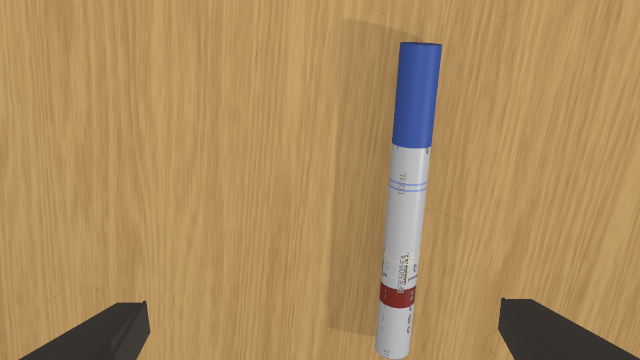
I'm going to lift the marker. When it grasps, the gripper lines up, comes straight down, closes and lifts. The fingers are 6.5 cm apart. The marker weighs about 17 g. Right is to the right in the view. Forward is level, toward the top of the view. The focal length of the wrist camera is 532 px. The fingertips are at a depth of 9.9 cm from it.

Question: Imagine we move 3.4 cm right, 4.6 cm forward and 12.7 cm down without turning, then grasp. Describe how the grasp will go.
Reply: The fingers miss it, and close on air.
